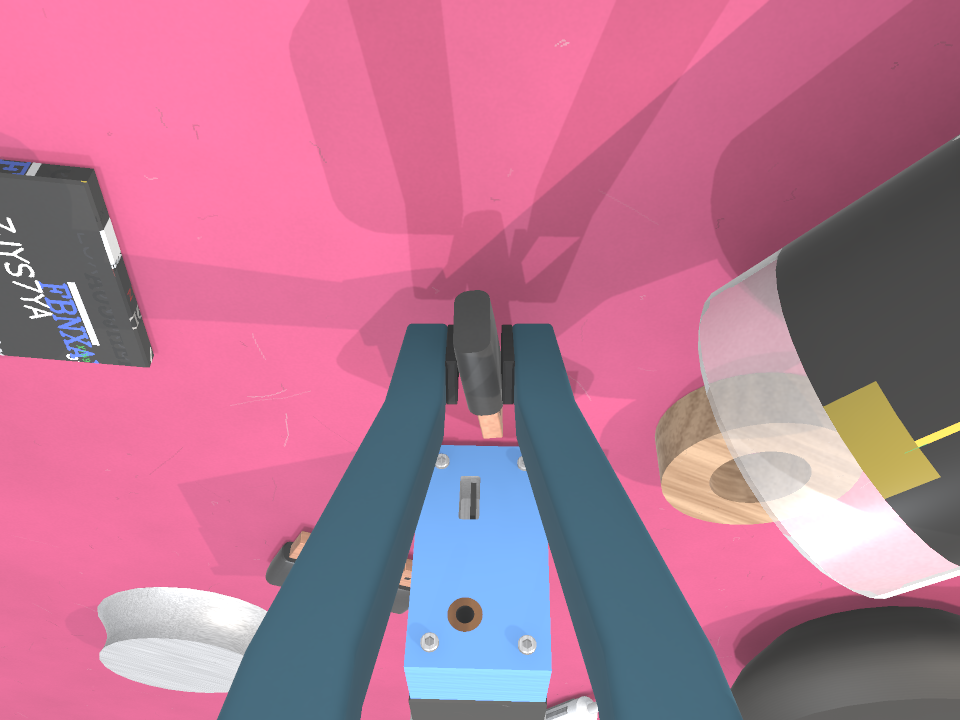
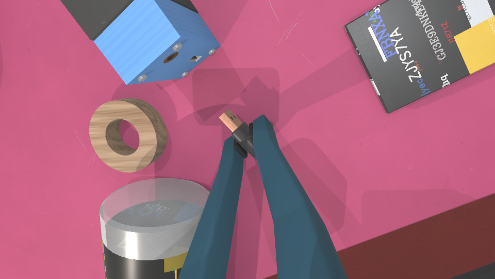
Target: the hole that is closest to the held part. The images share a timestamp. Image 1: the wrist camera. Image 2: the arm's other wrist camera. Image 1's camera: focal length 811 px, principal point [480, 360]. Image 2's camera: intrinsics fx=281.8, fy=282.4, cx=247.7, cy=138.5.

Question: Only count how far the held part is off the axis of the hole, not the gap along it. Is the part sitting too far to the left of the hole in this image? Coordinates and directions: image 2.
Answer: Yes
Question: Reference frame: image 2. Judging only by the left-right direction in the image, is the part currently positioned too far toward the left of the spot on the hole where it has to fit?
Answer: Yes
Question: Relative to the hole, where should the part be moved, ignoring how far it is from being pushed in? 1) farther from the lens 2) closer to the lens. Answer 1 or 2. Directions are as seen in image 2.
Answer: 2
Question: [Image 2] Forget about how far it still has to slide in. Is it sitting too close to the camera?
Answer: No
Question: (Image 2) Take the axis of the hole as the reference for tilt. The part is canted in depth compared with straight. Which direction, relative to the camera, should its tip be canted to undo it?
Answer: Toward the camera
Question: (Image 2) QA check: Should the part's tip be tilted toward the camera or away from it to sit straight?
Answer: The tip should be tilted 2.5° toward the camera.
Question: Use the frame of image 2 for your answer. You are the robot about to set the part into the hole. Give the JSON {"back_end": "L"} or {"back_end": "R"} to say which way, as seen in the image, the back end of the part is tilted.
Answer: {"back_end": "R"}
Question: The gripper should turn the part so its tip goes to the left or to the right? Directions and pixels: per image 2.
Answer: So the tip goes to the right.
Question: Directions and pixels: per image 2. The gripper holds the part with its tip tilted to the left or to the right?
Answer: The tip is tilted to the left.
